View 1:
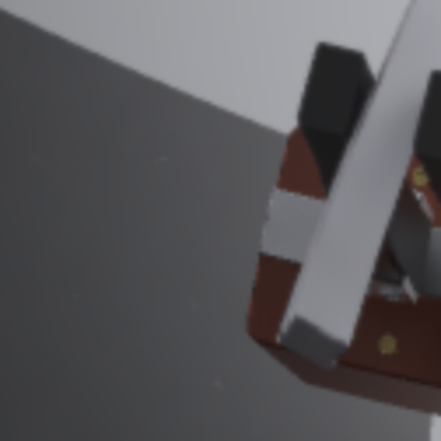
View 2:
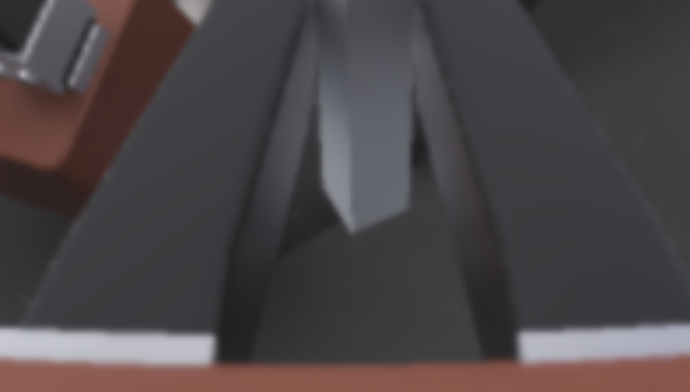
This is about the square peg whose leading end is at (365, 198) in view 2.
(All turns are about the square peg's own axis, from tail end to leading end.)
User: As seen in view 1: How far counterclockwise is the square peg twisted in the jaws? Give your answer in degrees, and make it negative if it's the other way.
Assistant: -27
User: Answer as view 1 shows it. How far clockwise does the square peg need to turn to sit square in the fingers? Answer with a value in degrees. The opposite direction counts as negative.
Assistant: -27
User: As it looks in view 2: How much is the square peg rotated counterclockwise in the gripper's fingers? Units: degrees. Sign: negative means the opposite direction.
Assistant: +27
